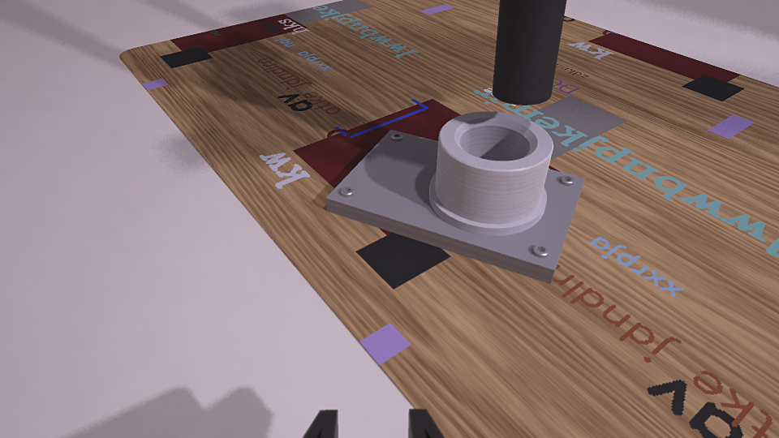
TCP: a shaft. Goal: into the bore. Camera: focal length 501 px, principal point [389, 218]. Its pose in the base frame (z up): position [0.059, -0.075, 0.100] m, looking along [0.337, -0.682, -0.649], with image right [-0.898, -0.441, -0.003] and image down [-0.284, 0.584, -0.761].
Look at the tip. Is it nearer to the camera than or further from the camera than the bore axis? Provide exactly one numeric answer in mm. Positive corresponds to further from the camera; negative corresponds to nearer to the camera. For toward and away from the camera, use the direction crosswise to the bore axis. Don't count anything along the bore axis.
8.7

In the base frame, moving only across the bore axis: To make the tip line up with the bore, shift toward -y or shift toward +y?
+y

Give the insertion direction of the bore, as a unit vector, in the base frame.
[0.00, 0.00, -1.00]

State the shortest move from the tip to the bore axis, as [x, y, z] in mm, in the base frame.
[3.7, 9.6, 0.0]

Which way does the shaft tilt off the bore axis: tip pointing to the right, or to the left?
right

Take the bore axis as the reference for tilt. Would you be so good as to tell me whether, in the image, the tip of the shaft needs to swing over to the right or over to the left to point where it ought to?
It needs to swing 3° over to the left.

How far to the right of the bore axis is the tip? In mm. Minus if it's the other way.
5.5

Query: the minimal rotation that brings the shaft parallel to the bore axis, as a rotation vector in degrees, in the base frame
[-1, -3, 0]

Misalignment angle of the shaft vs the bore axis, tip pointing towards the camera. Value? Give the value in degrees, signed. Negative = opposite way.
2

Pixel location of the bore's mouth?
[495, 138]

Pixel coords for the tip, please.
[521, 92]

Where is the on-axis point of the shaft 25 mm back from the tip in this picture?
[531, 8]

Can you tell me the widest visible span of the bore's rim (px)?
71 px

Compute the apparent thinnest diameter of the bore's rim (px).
36 px

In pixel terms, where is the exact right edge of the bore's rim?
[531, 142]

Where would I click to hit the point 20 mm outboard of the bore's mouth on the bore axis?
[504, 78]

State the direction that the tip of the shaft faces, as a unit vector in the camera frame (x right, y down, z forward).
[0.05, 0.79, 0.61]

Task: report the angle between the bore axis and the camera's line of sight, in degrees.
59°

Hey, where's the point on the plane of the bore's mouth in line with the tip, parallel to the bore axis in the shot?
[515, 126]

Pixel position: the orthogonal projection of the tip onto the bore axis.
[500, 103]
